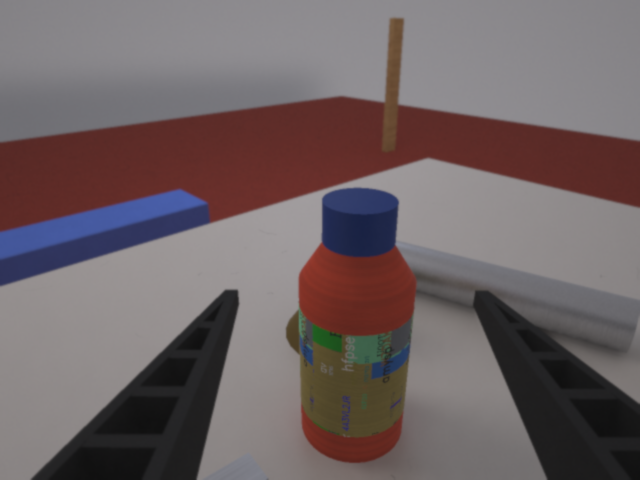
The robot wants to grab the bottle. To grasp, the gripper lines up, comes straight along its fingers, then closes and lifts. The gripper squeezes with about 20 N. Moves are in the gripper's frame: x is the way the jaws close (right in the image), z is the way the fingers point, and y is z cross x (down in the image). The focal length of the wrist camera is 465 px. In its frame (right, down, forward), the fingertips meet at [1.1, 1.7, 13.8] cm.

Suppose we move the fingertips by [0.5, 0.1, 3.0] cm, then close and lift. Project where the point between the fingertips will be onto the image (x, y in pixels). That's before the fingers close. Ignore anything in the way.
[365, 254]

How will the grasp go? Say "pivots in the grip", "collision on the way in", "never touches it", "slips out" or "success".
slips out
